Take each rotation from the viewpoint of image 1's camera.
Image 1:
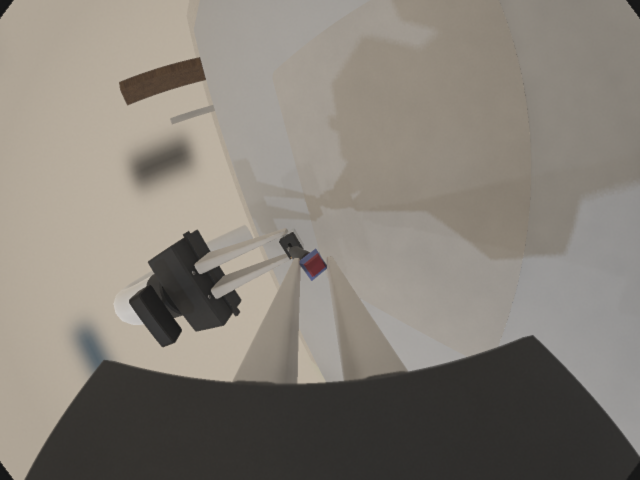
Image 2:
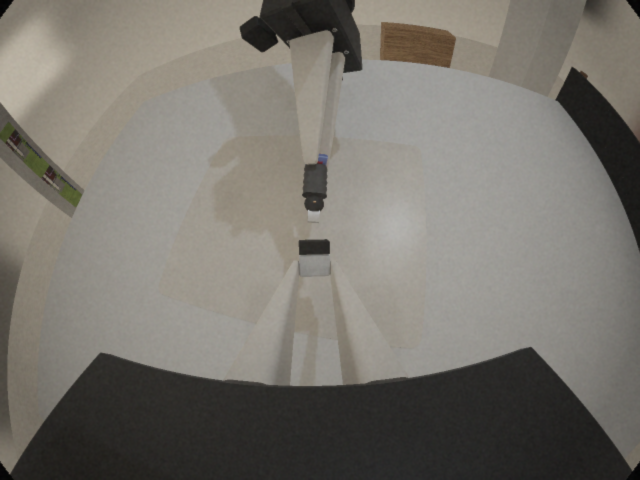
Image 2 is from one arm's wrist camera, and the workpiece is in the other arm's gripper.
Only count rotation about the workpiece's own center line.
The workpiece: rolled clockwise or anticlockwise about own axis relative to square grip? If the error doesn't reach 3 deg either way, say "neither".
Anticlockwise

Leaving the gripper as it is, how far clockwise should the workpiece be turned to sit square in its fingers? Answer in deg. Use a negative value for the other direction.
30

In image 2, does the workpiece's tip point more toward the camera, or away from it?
Toward
